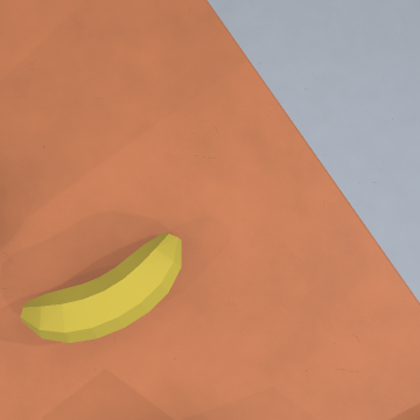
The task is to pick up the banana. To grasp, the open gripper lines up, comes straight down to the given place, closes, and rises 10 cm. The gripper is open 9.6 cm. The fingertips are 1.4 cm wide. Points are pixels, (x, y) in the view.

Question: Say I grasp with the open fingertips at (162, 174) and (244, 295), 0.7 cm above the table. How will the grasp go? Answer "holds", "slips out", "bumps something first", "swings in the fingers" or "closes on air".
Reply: closes on air
